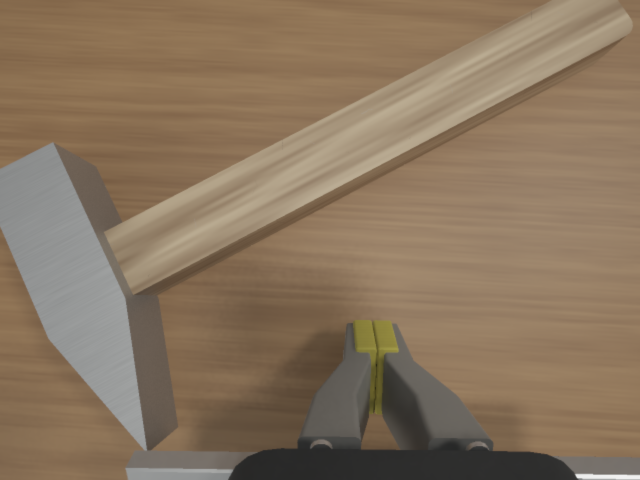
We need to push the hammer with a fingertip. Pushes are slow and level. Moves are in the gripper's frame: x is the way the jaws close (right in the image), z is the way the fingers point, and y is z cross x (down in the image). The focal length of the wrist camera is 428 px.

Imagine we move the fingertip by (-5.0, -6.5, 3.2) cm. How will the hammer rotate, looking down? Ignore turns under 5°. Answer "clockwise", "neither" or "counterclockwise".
counterclockwise

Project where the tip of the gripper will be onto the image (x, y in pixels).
(241, 160)

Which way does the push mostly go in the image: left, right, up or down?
up

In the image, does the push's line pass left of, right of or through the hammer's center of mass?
Right of it
